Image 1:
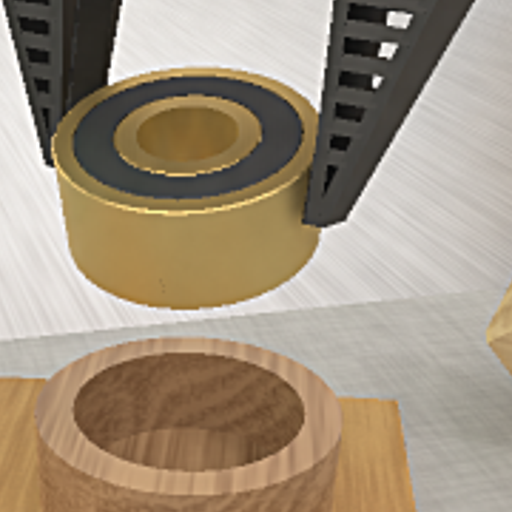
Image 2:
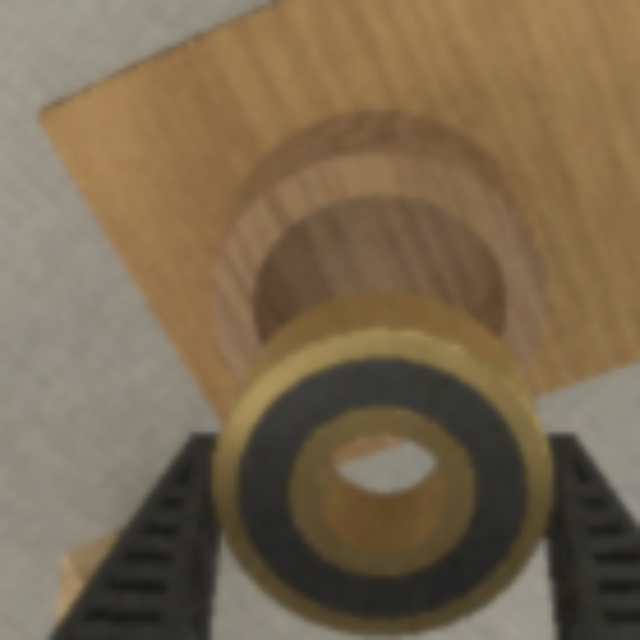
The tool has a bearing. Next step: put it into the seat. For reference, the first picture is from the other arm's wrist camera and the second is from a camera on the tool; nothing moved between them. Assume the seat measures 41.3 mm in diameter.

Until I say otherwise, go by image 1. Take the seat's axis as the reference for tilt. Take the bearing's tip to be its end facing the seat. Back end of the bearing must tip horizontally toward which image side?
Right
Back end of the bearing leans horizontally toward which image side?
Left
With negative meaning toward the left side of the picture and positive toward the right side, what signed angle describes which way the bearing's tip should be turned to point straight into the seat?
-5°
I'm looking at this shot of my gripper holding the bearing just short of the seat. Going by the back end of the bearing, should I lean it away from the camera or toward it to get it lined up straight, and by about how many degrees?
Away from the camera, 14°
